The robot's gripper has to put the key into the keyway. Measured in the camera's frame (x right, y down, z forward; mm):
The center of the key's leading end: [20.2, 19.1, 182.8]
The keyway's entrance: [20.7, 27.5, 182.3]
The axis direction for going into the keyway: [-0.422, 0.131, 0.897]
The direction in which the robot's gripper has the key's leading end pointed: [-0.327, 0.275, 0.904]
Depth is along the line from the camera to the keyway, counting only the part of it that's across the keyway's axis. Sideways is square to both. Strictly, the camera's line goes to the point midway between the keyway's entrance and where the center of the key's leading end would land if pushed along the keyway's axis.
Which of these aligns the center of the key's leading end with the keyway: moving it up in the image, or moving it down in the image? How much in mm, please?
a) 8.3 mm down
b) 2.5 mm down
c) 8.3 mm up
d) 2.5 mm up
a
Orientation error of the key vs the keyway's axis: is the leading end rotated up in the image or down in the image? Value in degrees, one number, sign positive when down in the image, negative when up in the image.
8
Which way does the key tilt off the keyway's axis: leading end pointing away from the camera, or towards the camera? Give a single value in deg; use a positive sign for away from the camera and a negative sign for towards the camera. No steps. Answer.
5
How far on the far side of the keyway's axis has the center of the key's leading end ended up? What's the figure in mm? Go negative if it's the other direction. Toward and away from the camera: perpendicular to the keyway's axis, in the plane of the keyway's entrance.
-0.4
